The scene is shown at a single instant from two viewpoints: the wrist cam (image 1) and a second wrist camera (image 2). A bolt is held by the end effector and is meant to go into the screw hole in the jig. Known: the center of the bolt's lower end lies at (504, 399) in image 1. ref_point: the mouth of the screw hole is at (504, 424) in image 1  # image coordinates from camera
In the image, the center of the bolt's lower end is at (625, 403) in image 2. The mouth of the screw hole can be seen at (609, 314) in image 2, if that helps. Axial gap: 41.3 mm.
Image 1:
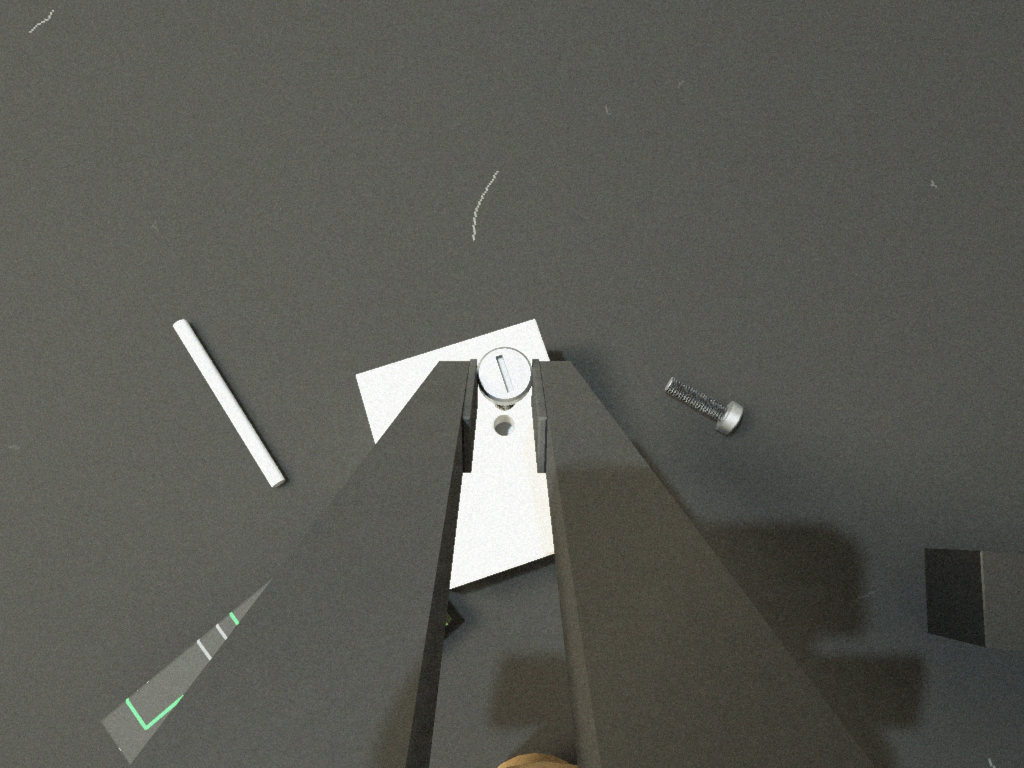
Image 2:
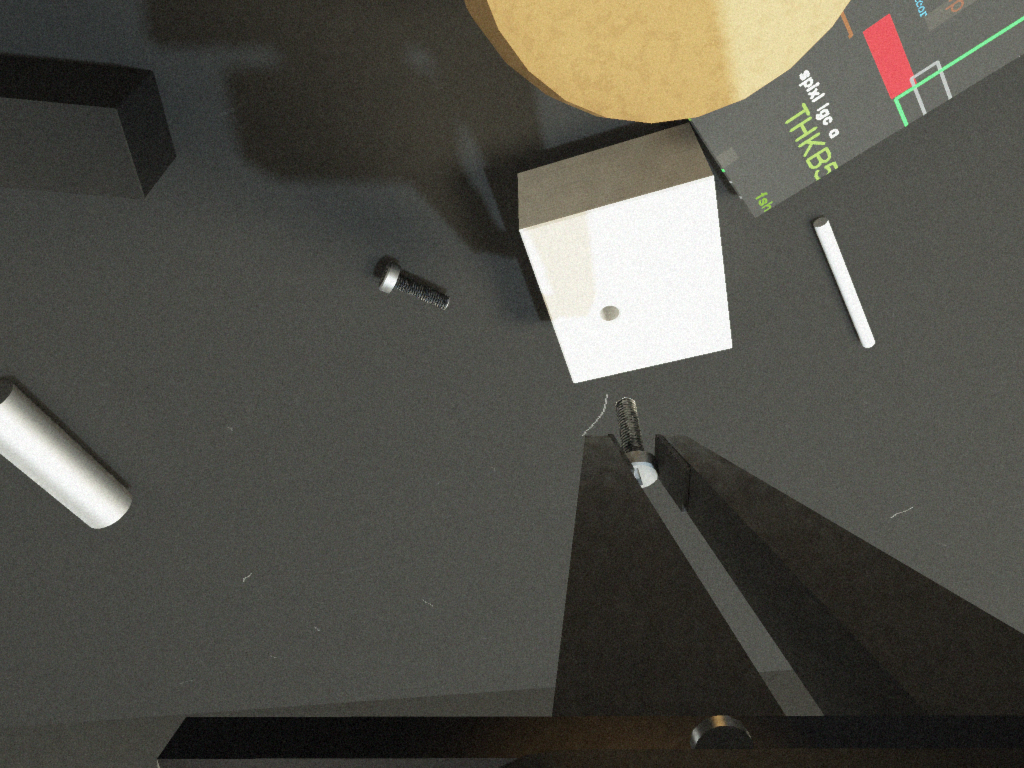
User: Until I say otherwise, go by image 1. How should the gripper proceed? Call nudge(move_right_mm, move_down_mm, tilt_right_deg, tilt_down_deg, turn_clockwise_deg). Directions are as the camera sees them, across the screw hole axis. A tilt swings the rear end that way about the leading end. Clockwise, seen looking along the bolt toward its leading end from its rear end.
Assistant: nudge(0.0, -0.2, 0, 0, 0)
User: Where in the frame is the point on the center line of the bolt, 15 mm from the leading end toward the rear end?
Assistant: (504, 385)
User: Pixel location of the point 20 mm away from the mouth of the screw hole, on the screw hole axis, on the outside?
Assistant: (504, 413)
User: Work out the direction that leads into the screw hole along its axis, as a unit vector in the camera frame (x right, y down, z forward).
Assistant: [-0.01, 0.21, 0.98]
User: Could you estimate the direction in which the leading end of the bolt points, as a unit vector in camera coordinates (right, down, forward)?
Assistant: [-0.01, 0.22, 0.98]
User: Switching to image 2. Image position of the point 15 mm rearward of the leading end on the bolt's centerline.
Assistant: (632, 444)
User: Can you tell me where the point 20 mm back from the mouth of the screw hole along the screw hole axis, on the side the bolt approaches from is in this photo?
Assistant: (616, 354)
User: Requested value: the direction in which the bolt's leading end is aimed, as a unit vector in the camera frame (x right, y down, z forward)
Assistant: [0.00, -0.71, 0.70]
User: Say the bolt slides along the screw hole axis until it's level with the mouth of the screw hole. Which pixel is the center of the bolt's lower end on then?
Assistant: (609, 313)
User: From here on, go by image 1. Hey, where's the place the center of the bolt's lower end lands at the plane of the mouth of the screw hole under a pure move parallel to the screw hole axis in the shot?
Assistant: (504, 425)
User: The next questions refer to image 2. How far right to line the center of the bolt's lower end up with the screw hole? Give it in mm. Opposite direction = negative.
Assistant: 0.0
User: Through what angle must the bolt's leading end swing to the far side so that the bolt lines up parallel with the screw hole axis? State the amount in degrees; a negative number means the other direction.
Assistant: 0
